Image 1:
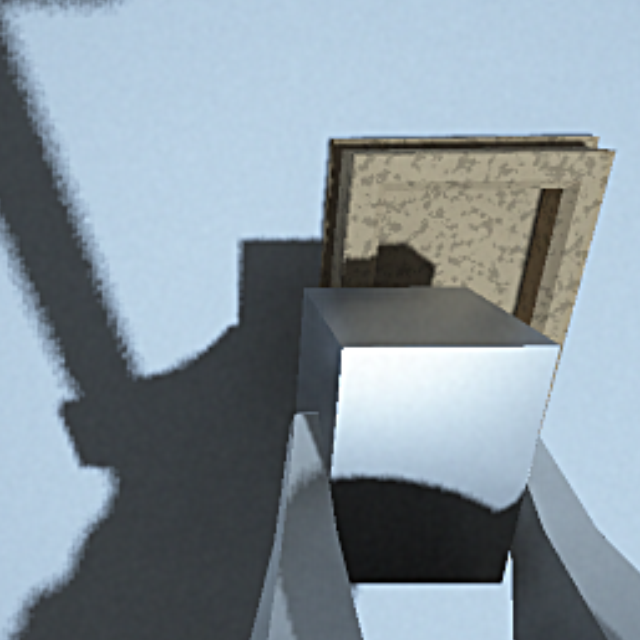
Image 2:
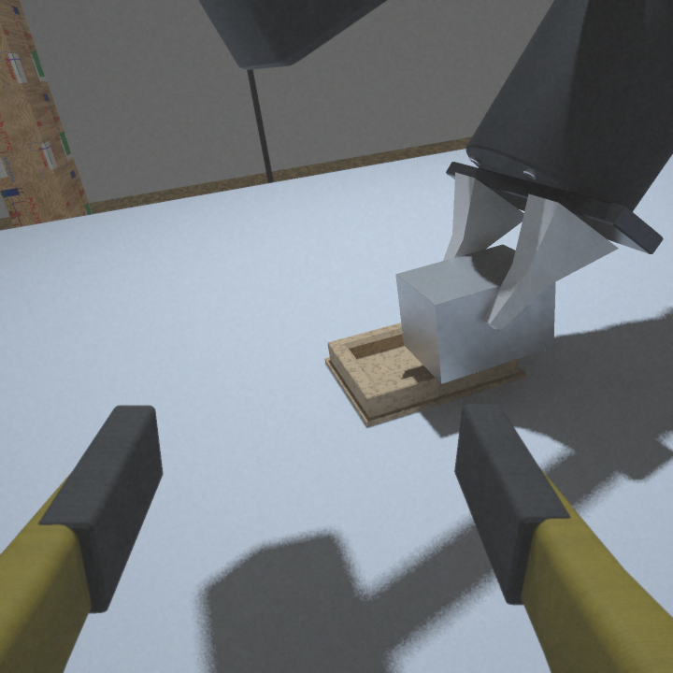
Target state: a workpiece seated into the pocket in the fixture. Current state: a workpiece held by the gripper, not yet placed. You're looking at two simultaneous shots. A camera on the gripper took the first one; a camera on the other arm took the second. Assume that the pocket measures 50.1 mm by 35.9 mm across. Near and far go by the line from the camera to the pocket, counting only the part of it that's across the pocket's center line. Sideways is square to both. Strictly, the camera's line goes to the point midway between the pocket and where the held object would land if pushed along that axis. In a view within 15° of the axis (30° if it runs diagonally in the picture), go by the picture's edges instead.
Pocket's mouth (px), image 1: (456,309)
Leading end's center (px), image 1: (372,390)
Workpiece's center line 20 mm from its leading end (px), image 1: (404,437)
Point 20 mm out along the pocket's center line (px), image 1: (504,347)
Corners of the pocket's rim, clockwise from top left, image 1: (387,192), (569,190), (515,409), (360,411)
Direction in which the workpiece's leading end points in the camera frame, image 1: [0.01, -0.36, 0.93]
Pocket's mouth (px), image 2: (417,347)
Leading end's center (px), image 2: (475,346)
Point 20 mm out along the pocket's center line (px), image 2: (414,304)
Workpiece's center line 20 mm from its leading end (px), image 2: (473,301)
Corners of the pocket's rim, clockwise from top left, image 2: (348,344), (450,316), (492,349), (378,383)
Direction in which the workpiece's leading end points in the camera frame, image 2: [0.16, 0.87, 0.47]
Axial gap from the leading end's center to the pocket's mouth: 3.4 mm
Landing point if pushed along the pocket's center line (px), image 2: (475,353)
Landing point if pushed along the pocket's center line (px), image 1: (368,383)
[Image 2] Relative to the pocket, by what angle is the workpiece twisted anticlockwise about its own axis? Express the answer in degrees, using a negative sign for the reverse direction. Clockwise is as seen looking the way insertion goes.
0.0
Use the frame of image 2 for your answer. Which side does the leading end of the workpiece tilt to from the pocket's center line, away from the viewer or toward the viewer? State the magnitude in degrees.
1.2 degrees away
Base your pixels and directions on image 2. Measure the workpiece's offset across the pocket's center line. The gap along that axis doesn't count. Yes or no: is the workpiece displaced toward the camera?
Yes
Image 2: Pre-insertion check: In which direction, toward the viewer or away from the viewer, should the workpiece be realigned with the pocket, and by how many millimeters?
Away from the viewer, 7.4 mm
